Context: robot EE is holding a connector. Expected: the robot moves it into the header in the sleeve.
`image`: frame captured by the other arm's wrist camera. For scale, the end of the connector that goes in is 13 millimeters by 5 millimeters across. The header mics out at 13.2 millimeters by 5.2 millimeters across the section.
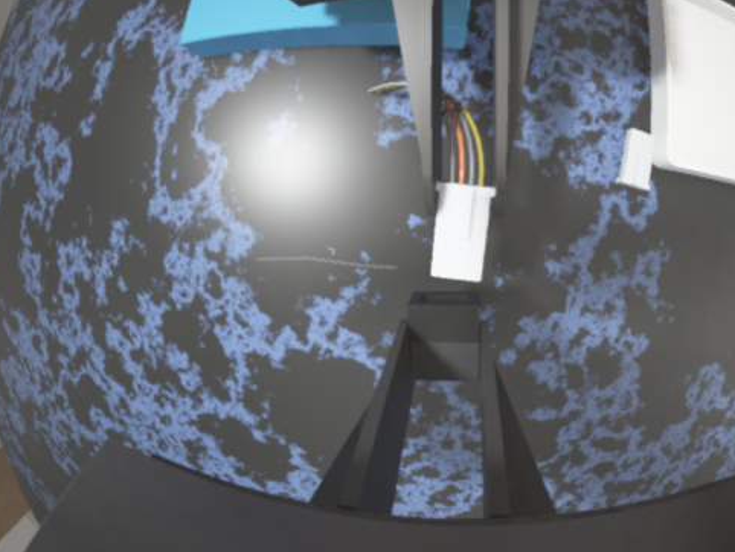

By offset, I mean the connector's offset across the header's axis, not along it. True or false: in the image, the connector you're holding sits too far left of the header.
False

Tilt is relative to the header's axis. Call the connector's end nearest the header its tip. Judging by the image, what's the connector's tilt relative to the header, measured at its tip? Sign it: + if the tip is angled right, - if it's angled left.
-6°

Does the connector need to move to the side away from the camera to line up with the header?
Yes

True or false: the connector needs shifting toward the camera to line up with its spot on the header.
False
